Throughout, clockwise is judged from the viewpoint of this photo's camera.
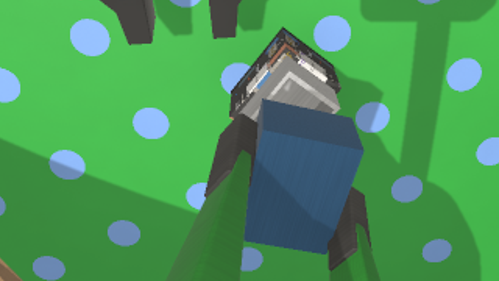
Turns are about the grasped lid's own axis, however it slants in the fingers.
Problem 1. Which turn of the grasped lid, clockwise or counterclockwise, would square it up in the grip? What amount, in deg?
24° clockwise

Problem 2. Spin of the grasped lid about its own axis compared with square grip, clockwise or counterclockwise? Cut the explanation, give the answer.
counterclockwise
